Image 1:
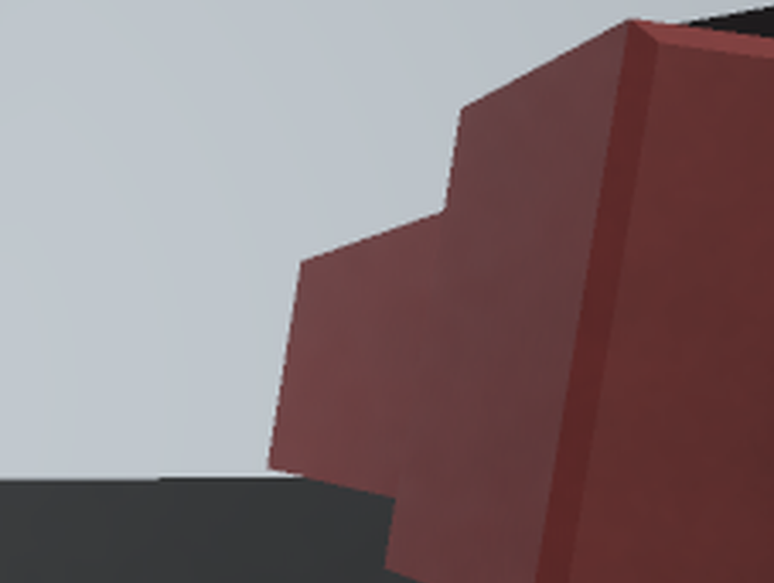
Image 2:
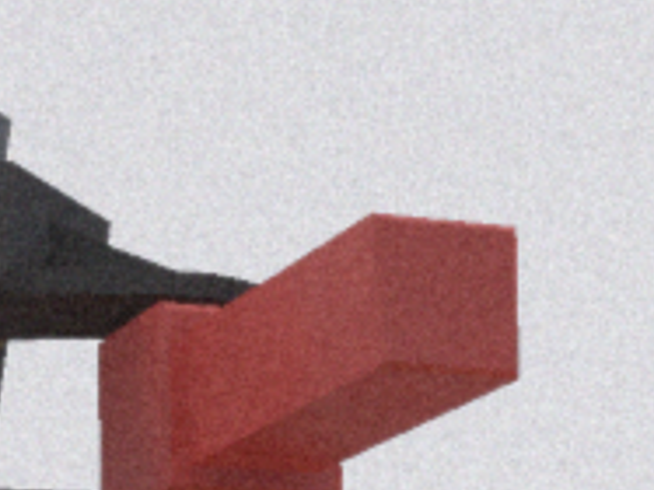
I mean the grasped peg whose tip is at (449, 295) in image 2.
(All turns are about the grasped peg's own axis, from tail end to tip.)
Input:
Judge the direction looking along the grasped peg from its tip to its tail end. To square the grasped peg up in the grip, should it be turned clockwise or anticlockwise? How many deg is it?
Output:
9 deg clockwise
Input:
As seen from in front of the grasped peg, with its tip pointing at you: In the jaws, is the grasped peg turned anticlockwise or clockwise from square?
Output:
anticlockwise
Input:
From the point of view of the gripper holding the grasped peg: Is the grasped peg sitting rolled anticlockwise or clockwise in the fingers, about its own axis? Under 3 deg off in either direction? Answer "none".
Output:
clockwise
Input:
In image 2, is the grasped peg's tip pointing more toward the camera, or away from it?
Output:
toward
